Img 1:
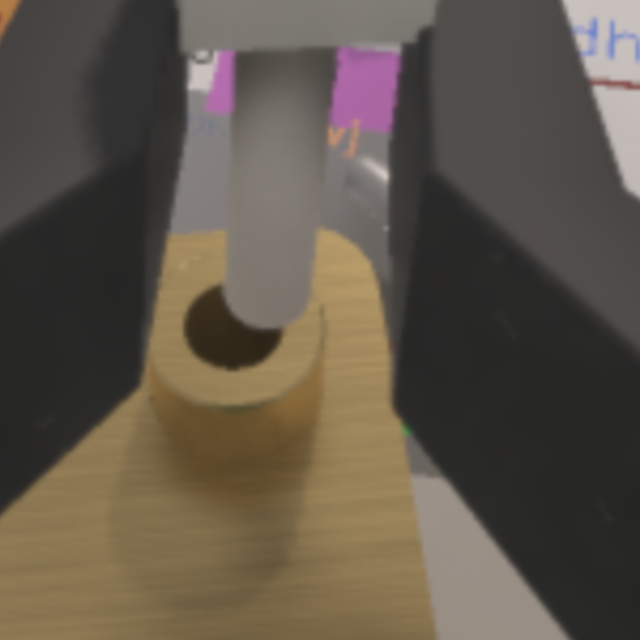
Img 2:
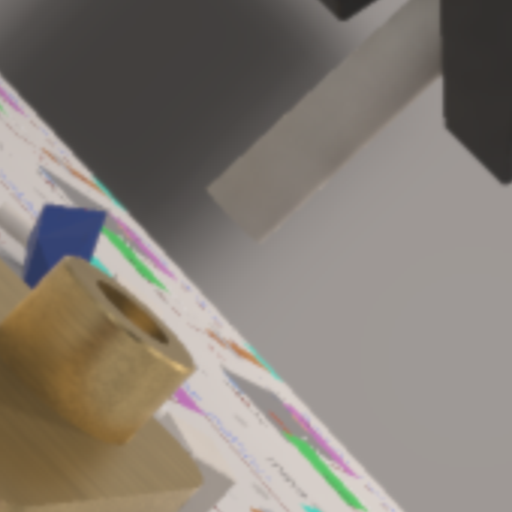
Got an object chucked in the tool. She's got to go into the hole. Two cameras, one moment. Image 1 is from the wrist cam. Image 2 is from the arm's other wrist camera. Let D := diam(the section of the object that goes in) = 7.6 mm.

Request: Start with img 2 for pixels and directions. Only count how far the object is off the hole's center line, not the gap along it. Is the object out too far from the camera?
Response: No

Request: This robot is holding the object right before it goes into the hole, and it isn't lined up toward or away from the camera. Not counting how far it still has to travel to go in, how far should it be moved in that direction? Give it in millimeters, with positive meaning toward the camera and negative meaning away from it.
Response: -6.9 mm

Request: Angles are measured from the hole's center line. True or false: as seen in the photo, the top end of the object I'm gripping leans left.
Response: False

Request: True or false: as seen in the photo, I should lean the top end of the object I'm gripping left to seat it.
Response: True

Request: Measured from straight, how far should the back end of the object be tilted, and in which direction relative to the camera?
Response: 2°, away from the camera
